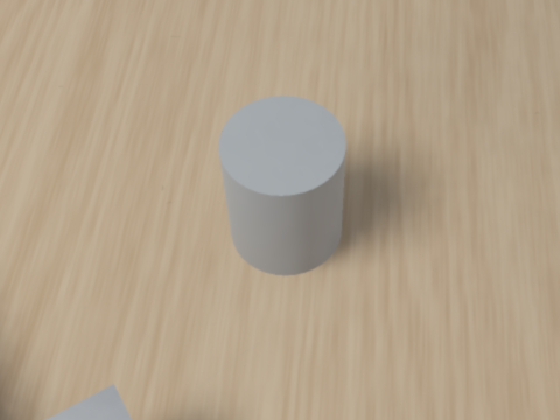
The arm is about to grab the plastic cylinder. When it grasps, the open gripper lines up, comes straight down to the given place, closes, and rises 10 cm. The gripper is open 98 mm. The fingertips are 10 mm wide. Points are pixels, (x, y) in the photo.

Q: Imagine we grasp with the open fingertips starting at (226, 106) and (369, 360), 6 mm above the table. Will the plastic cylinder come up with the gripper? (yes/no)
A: yes
